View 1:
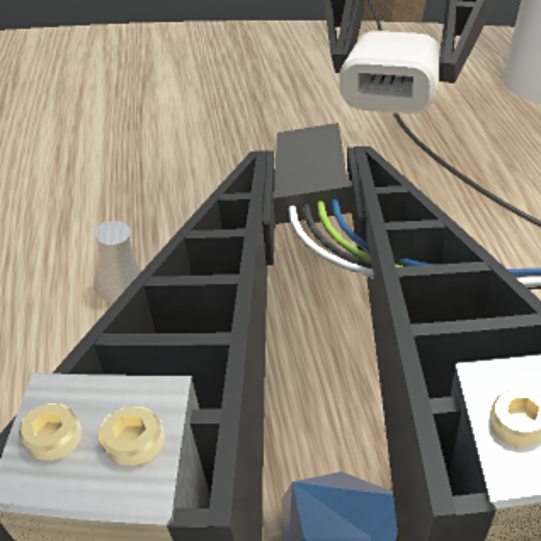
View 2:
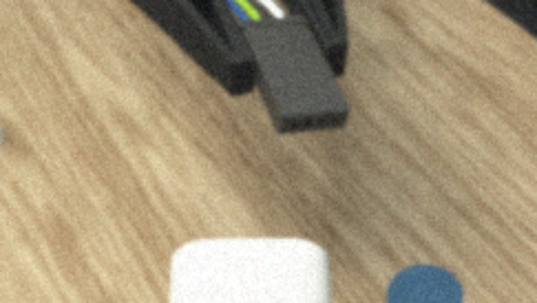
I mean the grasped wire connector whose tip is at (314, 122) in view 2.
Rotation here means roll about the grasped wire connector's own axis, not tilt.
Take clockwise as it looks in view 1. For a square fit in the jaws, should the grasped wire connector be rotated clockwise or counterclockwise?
clockwise
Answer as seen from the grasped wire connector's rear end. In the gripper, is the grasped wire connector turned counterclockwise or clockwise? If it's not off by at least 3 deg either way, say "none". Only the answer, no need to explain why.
counterclockwise
